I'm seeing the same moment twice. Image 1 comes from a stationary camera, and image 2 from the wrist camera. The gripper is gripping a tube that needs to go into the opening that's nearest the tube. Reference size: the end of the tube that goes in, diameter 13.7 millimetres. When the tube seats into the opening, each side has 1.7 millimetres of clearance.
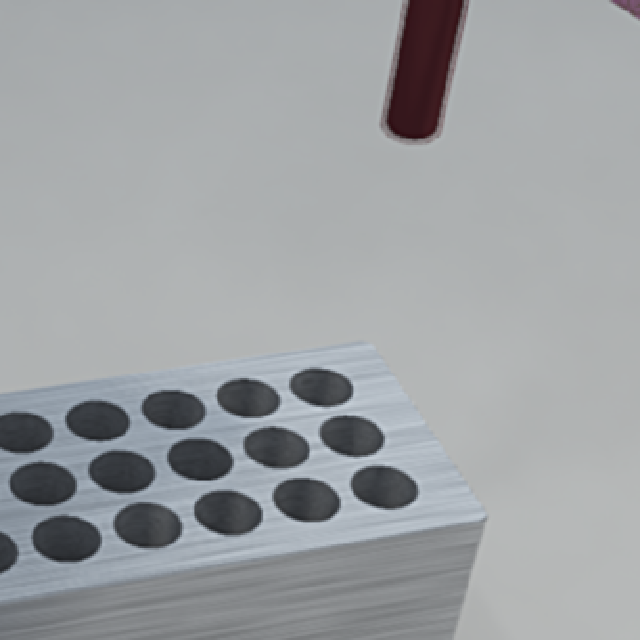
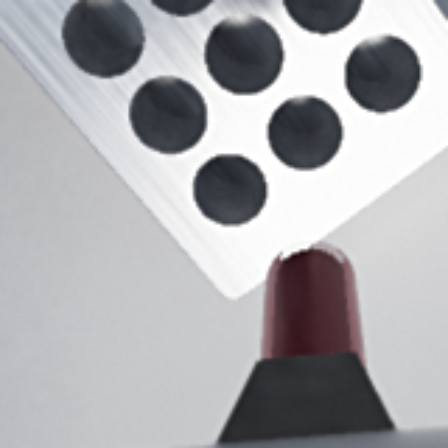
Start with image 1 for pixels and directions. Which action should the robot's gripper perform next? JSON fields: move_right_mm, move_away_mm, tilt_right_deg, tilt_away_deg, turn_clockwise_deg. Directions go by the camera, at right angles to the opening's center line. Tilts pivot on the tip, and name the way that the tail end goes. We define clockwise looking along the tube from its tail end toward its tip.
{"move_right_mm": 0.8, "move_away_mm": 0.4, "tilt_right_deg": 0, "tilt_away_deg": 0, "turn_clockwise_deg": 0}
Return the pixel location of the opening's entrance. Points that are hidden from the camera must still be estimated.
(351, 435)
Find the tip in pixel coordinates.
(410, 130)
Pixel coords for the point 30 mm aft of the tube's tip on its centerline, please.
(434, 8)
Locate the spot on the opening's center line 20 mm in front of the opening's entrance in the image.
(364, 374)
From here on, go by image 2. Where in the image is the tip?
(310, 281)
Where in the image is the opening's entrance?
(305, 133)
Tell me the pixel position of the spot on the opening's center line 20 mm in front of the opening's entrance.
(306, 158)
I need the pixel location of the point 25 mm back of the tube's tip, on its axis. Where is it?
(312, 350)
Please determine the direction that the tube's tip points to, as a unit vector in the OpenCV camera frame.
[-0.03, -0.45, 0.89]
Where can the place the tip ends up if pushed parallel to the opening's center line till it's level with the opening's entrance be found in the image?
(303, 130)
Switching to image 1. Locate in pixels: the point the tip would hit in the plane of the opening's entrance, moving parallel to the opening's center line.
(348, 436)
